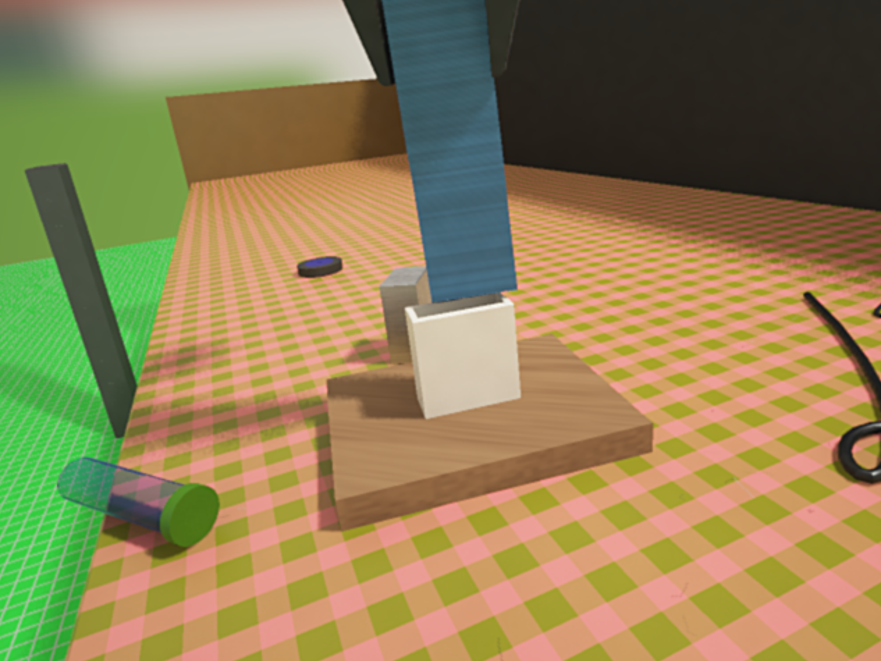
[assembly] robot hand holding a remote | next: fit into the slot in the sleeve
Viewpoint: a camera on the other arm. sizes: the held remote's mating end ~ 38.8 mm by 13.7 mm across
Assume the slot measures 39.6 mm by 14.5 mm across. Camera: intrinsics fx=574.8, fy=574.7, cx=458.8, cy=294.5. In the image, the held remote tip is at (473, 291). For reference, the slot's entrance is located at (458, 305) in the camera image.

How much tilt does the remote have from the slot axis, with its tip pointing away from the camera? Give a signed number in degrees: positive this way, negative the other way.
-1
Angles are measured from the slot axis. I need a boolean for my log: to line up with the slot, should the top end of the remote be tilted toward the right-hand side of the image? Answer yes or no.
yes
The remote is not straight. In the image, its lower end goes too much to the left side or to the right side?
right
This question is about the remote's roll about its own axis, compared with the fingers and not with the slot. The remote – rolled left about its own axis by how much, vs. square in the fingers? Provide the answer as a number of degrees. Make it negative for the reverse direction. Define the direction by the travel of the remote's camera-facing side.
-12
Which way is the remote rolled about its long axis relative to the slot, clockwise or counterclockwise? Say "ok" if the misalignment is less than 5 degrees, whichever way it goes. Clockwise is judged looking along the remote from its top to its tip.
clockwise
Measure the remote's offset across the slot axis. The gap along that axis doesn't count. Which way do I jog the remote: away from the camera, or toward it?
toward
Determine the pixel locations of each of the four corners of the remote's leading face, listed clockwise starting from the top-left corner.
(431, 293), (513, 281), (518, 290), (431, 302)
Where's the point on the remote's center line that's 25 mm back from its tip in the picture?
(466, 238)
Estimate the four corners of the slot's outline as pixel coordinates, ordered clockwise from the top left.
(411, 308), (495, 293), (505, 302), (417, 318)
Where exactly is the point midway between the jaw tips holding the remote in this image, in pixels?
(442, 80)
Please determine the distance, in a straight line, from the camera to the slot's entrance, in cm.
25.6 cm
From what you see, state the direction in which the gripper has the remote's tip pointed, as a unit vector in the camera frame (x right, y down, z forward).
[0.14, 0.94, 0.30]
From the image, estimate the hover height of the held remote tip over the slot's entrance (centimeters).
0.3
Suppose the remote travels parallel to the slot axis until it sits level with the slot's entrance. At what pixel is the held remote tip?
(474, 297)
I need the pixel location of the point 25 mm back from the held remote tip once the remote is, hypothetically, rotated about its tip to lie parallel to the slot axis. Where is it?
(468, 238)
